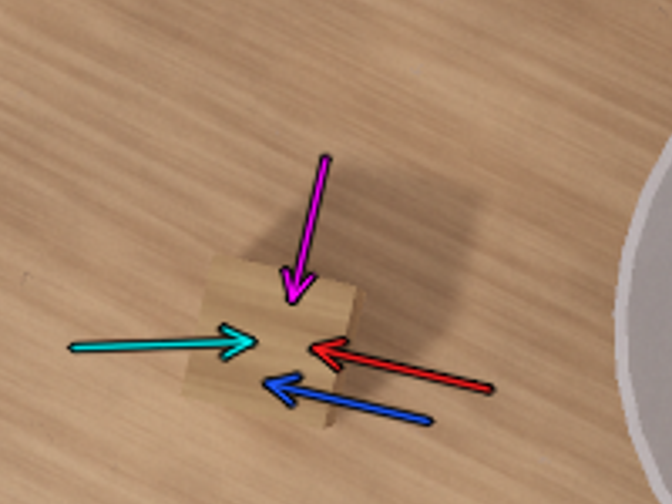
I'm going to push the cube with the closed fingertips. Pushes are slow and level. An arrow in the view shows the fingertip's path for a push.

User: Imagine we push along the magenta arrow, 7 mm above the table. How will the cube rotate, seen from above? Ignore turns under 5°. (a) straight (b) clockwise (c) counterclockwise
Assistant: a

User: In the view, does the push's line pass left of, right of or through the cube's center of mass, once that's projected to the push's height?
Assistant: Through it

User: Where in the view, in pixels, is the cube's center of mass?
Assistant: [276, 342]

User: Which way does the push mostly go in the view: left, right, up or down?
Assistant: down

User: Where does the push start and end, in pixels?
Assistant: From [325, 158] to [292, 299]
